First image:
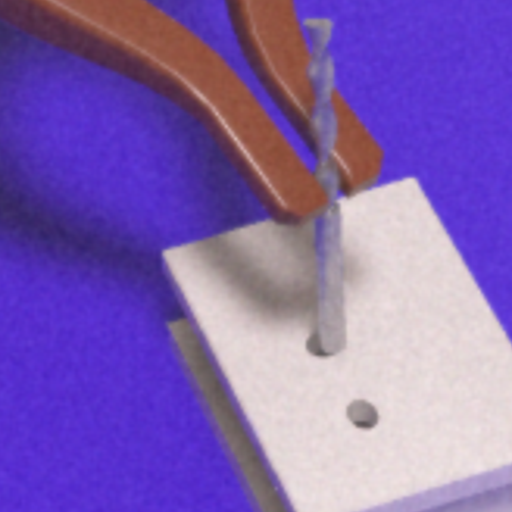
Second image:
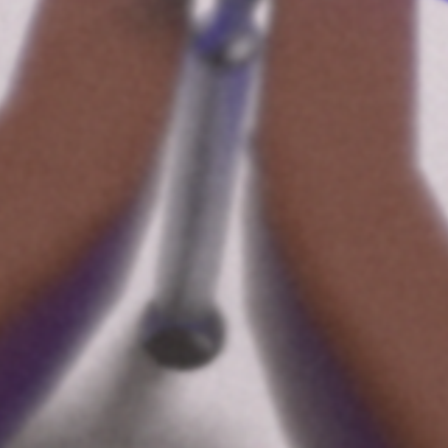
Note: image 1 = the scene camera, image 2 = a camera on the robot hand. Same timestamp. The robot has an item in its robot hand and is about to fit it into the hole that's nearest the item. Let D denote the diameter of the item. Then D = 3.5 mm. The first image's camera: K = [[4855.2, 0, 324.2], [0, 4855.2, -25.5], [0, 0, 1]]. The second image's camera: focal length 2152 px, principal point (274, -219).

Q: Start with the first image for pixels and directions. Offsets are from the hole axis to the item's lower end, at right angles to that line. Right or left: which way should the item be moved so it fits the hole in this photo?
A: left
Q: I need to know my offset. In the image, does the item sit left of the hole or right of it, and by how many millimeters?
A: Right of it, 1.2 mm
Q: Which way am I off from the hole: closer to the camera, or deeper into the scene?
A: Closer to the camera.
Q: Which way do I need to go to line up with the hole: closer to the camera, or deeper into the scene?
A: Deeper into the scene.
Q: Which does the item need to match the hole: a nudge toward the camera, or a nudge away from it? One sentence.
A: It needs a nudge away from the camera.
